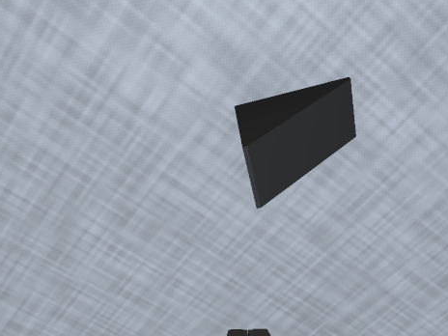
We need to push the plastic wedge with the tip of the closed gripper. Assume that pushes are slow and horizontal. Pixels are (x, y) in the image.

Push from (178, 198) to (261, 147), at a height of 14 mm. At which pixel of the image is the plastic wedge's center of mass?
(284, 137)

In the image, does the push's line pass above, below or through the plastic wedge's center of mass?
Through it

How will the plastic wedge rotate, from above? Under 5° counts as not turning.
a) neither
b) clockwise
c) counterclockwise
a
